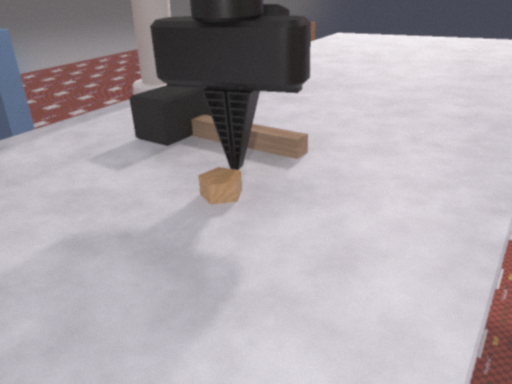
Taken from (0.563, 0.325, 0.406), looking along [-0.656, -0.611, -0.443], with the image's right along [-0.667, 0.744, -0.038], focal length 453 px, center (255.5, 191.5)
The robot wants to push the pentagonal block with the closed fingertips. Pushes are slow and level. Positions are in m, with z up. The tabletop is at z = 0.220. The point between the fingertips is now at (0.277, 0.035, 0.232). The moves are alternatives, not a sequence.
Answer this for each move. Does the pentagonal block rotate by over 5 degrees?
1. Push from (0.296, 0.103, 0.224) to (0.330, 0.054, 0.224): Yes.
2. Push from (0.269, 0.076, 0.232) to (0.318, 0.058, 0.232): Yes.
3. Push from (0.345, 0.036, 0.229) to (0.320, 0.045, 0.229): No.
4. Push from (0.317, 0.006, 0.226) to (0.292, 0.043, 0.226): Yes.
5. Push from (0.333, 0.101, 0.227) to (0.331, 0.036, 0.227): Yes.
